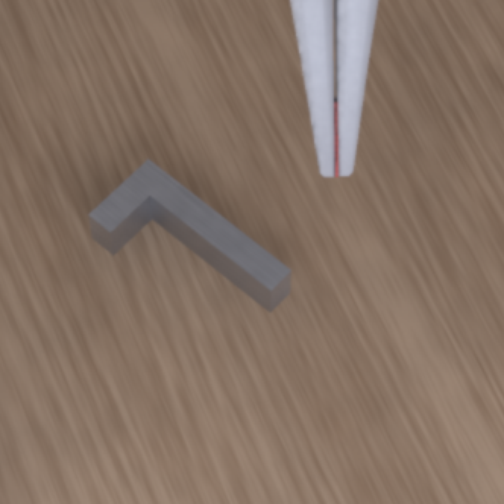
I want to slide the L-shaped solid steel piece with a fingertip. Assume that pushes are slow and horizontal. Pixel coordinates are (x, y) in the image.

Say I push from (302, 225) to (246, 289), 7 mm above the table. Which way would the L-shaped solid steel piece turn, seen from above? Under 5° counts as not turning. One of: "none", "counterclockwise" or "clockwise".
clockwise
